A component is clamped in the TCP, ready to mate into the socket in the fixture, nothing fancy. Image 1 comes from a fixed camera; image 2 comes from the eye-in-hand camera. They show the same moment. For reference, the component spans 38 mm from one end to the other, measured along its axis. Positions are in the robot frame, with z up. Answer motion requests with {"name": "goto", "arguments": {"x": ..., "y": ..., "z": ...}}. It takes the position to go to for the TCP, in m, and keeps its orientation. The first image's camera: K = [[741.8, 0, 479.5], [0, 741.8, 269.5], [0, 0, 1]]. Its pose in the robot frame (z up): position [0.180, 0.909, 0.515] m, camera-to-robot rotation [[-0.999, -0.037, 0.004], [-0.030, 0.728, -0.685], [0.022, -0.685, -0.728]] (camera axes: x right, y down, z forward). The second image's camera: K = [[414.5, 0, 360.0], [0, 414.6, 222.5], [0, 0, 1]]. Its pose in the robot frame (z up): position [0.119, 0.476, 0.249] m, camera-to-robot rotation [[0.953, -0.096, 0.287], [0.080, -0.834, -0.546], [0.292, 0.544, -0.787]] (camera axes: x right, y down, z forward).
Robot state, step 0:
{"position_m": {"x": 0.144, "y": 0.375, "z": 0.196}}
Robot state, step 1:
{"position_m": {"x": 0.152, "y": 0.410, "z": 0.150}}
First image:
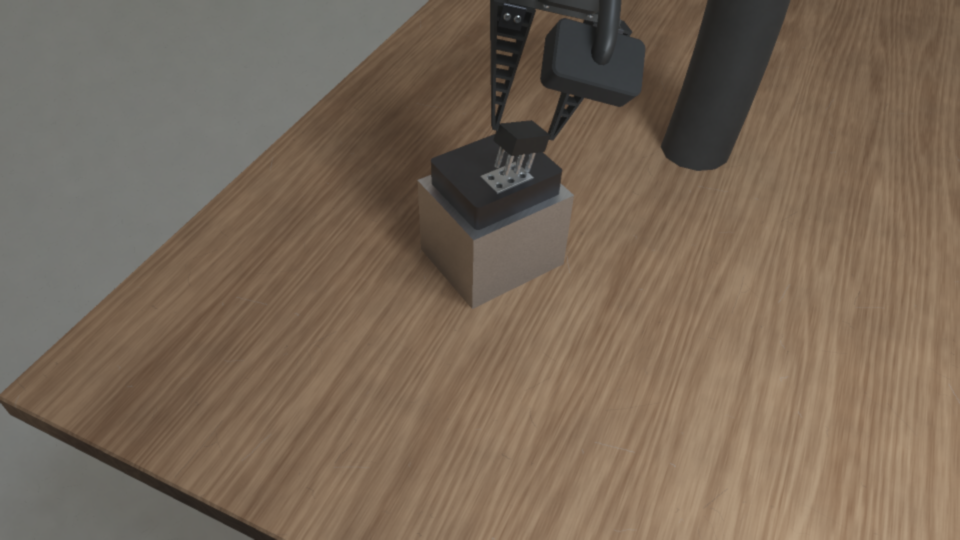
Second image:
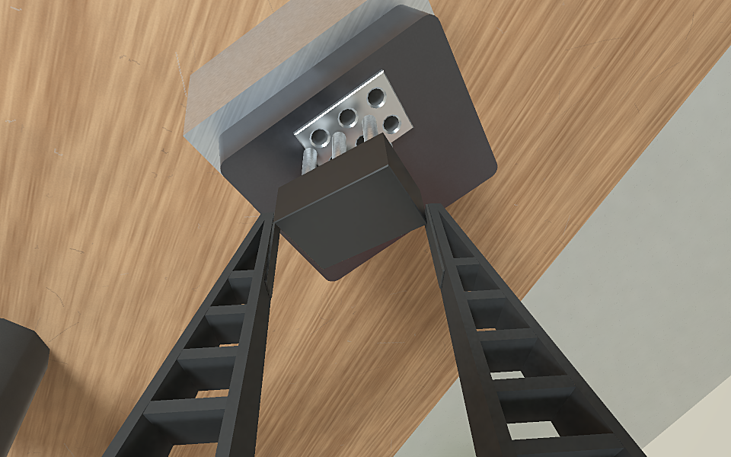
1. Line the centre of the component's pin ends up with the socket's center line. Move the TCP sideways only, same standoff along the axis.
{"name": "goto", "arguments": {"x": 0.156, "y": 0.415, "z": 0.150}}
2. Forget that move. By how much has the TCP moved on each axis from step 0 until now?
{"x": 0.008, "y": 0.035, "z": -0.046}
